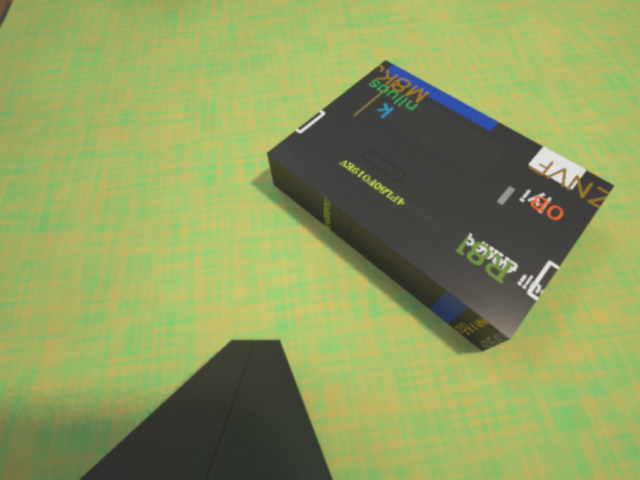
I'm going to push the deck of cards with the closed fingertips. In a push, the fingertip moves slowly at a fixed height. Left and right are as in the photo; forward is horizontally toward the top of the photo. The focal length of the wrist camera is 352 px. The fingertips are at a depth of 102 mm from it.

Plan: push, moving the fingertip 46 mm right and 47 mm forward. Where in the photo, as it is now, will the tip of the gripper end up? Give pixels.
(399, 217)

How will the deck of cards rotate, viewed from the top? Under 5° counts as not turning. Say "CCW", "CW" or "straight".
straight
